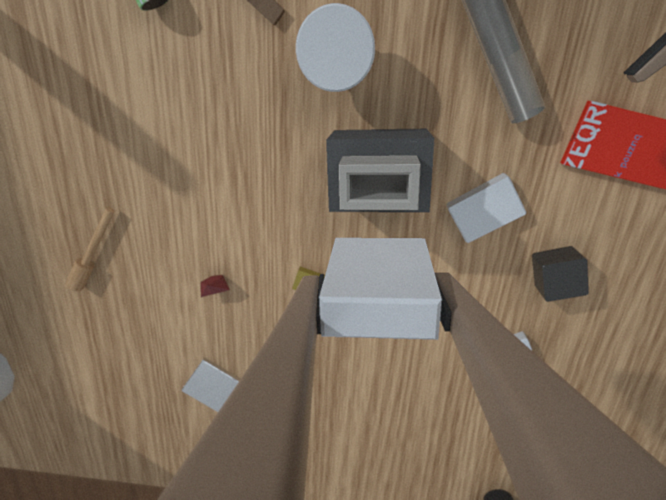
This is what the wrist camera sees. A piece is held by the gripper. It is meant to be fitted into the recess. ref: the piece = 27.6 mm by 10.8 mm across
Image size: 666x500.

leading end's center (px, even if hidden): [379, 253]
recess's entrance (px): [378, 187]
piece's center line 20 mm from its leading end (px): [379, 280]
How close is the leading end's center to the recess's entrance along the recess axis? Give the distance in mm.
Hard to tell when looking along the axis: probably 79 to 102 mm. A side view would settle it.
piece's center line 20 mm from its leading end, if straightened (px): [379, 281]
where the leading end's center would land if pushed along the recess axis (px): [380, 187]
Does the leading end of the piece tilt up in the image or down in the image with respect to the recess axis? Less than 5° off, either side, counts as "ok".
ok
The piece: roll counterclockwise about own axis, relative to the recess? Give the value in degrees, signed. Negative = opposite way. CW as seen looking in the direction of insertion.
0
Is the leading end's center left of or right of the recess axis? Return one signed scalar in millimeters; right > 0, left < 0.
0.8
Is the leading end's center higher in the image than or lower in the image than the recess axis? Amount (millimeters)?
higher, 0.2 mm
